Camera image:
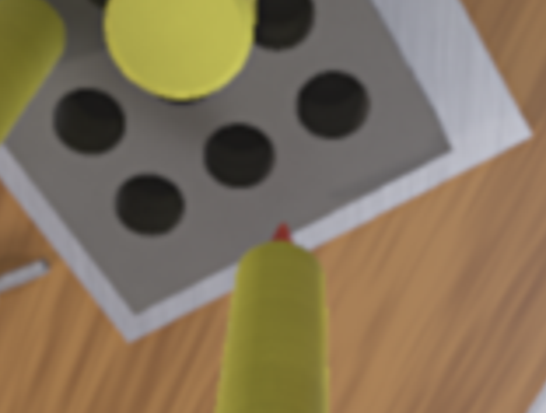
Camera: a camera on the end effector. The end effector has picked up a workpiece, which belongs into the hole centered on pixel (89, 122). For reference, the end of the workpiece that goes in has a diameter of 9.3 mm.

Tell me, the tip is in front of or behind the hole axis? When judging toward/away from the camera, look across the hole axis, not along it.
behind
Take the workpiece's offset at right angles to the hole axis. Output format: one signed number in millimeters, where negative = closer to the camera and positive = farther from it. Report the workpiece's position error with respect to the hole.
11.1
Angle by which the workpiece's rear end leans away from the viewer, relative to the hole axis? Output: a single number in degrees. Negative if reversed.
0
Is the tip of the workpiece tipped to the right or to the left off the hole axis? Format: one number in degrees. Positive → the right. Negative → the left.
2
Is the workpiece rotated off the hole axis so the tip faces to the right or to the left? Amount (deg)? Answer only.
2° right
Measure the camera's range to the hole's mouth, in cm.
18.8 cm
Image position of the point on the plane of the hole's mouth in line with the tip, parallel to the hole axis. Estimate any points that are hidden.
(282, 209)
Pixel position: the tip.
(283, 226)
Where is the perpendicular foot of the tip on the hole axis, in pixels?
(81, 137)
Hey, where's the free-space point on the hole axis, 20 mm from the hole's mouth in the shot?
(68, 164)
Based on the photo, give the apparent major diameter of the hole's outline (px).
76
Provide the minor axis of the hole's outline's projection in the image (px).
68
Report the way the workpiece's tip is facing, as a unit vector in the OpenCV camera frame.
[0.04, -0.35, 0.94]
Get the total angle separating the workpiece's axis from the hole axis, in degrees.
2
